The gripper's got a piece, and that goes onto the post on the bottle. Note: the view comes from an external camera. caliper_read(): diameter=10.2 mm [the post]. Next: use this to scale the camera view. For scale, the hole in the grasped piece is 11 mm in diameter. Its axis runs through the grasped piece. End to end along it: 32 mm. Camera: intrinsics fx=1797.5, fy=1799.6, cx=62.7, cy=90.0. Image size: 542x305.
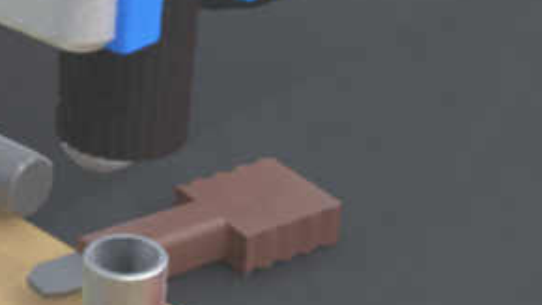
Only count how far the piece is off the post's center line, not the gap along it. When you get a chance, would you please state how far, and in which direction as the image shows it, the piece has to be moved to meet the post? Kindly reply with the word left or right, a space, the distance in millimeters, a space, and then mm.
right 1 mm
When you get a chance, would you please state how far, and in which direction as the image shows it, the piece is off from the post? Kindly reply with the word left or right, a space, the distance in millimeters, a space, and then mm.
left 1 mm
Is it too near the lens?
No
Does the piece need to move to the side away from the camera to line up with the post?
No
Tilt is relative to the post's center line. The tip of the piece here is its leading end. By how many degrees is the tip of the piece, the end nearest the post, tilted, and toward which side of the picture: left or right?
2° to the left
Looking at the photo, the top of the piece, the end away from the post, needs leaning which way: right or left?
left
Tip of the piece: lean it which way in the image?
Right
